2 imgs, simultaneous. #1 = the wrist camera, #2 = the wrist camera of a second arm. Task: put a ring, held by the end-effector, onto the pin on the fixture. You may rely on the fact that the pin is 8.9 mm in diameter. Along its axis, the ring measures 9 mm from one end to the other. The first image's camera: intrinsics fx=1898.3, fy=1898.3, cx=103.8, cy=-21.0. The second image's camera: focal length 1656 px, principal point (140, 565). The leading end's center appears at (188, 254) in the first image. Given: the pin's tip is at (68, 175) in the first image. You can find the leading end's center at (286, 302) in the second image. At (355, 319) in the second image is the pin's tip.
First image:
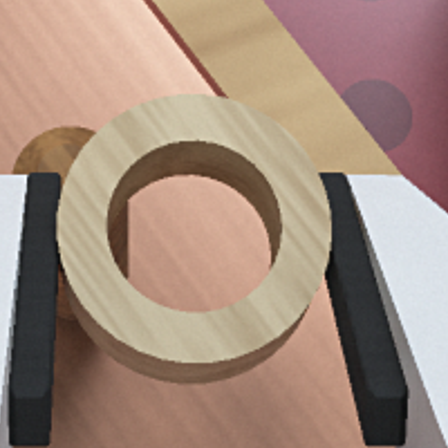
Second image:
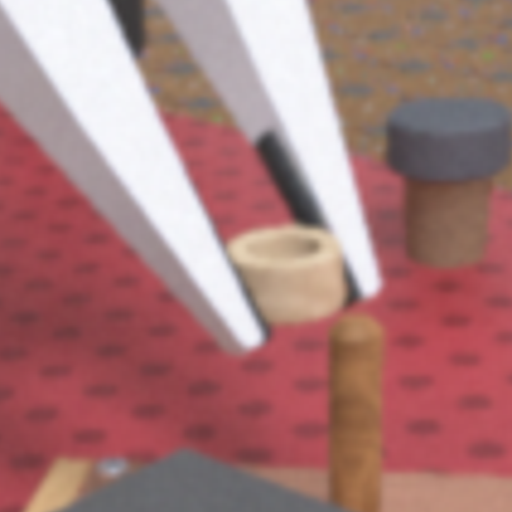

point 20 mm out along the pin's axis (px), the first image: (59, 96)
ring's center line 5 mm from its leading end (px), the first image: (191, 239)
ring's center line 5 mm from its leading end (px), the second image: (285, 272)
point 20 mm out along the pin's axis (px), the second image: (355, 196)
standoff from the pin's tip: 0.4 cm
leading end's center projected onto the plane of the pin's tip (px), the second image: (286, 324)
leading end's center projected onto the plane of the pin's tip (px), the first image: (187, 266)
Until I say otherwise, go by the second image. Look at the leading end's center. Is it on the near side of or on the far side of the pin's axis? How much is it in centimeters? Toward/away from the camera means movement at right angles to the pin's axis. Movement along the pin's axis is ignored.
near side, 0.2 cm
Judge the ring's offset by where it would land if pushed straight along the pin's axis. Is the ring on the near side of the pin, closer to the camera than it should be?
Yes
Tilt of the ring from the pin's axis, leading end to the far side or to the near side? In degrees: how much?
far side, 1°
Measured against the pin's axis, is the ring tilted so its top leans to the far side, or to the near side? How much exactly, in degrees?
near side, 1°
